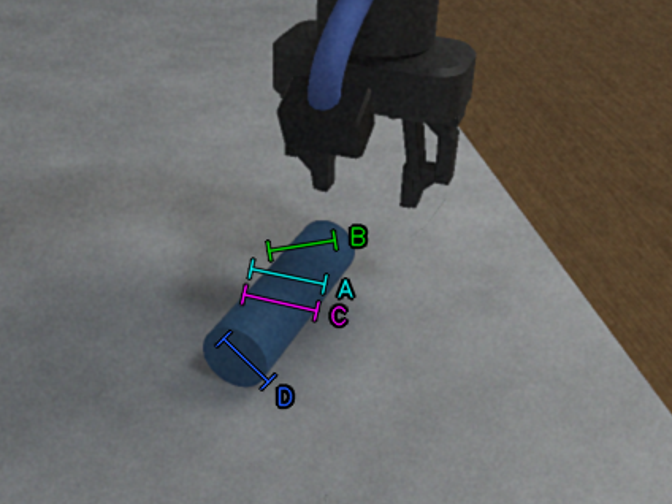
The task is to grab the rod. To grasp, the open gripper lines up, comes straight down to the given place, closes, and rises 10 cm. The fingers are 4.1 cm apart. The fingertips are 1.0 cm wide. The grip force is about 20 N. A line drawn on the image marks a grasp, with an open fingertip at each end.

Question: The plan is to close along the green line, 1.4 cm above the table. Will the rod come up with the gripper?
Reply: No
